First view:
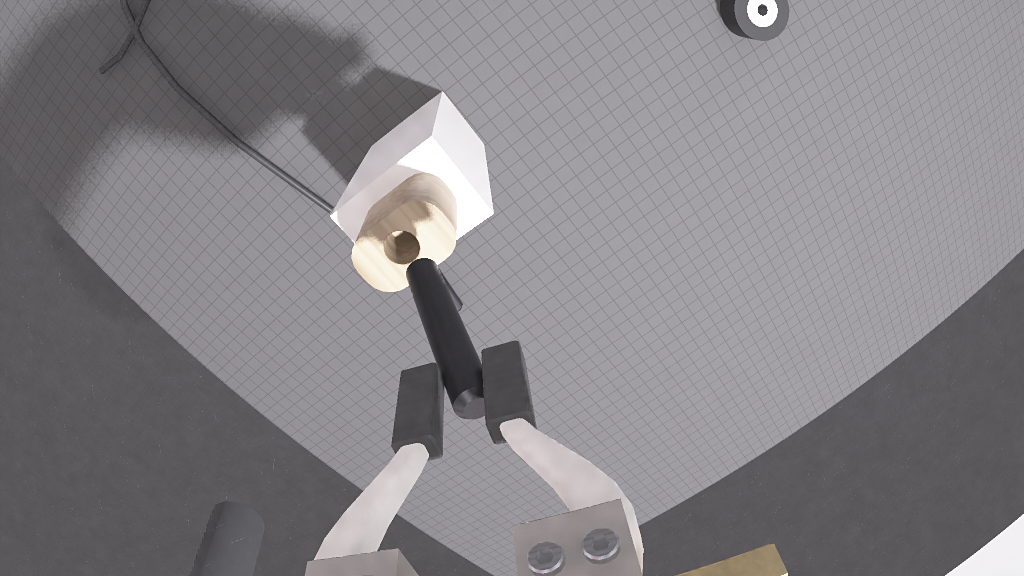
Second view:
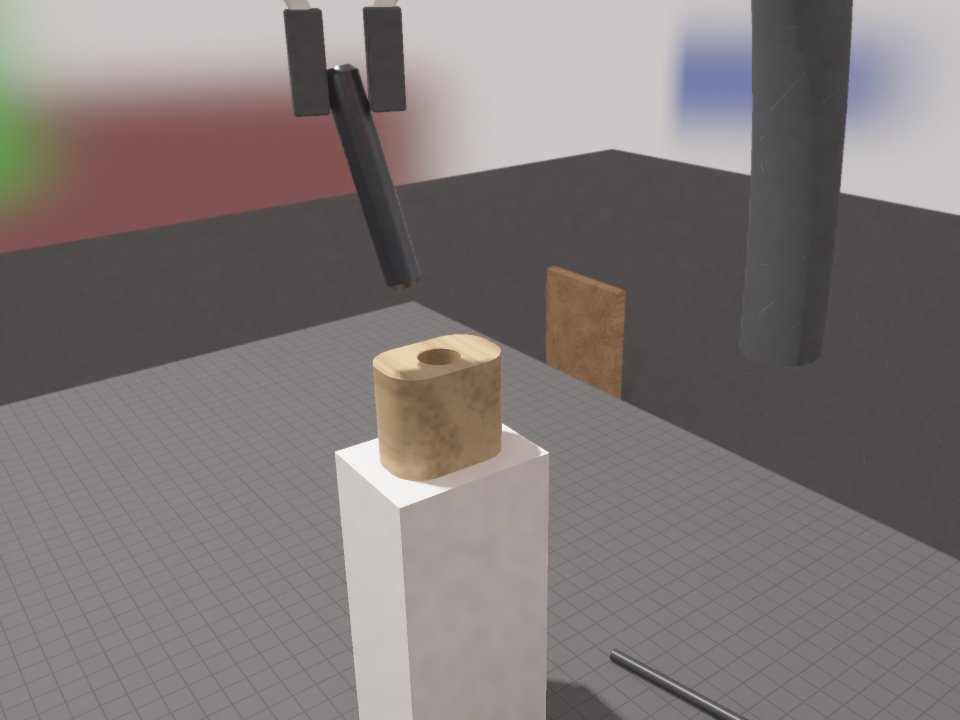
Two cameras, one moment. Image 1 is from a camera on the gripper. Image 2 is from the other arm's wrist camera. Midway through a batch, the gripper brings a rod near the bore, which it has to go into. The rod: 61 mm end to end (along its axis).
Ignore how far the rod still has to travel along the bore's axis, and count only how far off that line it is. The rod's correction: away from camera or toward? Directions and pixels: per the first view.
Away from the camera.

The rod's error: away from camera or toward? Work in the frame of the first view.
Toward the camera.

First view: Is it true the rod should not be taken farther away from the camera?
No

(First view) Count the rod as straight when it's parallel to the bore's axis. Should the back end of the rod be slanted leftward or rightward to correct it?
It should be slanted leftward.

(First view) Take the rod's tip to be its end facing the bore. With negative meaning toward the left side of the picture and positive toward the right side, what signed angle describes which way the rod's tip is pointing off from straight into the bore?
-16°

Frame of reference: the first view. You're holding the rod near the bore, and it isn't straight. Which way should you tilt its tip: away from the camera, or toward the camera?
away

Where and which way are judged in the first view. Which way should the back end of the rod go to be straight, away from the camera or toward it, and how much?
Toward the camera, 2 degrees.

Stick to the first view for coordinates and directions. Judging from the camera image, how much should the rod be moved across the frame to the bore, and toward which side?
7.6 mm toward the left

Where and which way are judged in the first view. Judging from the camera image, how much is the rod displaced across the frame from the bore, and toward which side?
7.6 mm toward the right
